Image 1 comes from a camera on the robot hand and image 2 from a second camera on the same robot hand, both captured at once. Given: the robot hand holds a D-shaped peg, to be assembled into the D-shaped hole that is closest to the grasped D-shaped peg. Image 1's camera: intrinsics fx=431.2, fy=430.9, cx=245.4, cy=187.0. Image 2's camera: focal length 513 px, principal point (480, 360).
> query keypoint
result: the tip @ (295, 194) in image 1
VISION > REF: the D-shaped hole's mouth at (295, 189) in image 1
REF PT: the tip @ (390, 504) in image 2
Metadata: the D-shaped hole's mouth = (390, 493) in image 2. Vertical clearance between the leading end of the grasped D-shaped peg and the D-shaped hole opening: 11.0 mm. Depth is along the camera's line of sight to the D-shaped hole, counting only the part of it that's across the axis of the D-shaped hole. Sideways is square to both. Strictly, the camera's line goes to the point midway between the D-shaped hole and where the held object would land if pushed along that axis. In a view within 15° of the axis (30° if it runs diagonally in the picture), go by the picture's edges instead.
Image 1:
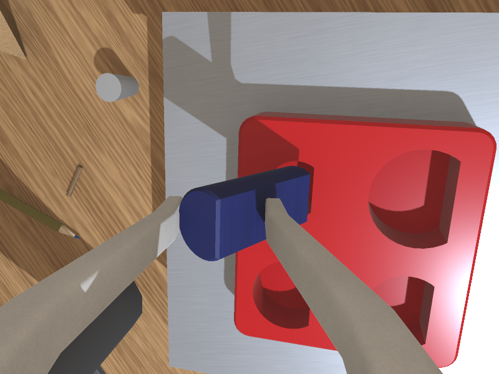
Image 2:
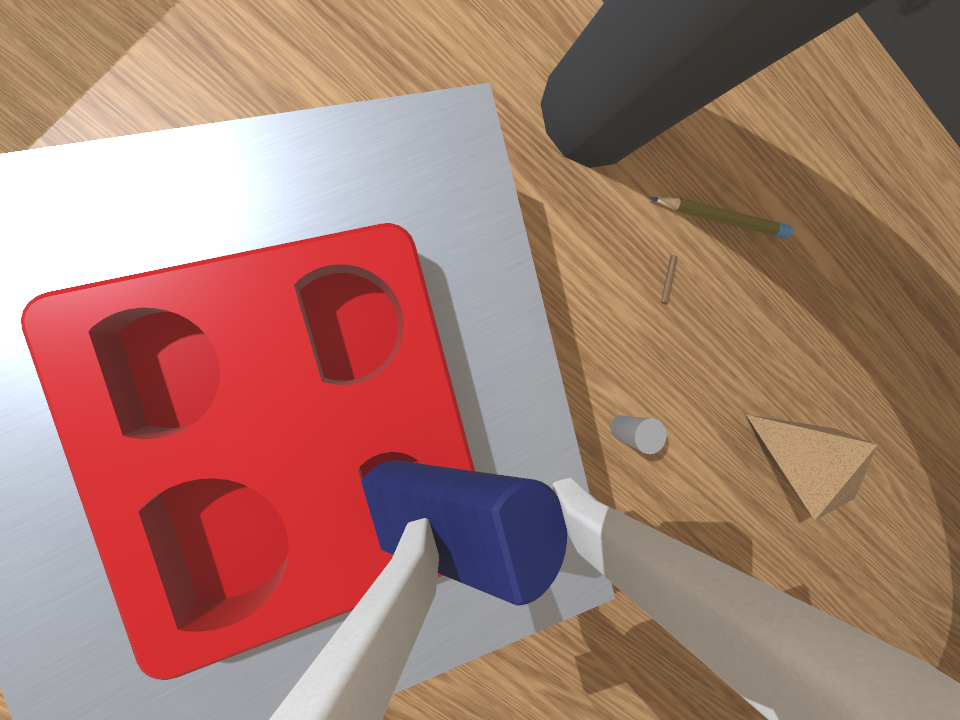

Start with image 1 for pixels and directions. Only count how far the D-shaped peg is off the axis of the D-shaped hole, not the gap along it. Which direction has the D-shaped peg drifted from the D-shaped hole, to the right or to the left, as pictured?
It has drifted to the right.
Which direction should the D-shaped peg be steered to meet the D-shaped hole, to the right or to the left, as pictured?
It should be steered to the left.
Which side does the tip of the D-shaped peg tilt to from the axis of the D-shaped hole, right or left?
right
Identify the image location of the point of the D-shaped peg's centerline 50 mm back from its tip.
(230, 216)
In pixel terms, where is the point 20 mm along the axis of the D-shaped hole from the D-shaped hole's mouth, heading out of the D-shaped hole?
(290, 199)
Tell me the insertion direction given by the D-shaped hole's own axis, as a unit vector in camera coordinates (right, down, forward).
[0.23, -0.25, 0.94]
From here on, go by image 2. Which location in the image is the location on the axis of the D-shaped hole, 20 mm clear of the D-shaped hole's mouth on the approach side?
(396, 510)
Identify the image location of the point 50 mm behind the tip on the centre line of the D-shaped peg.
(486, 529)
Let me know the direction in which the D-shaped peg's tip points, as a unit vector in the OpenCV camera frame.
[-0.65, 0.07, 0.76]
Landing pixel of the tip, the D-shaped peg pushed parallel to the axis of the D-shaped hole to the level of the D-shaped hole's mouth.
(388, 495)
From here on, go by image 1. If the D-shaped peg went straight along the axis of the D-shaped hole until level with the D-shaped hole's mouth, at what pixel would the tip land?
(297, 188)
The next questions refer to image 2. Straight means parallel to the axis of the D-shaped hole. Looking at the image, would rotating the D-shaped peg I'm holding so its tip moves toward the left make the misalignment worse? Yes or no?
Yes
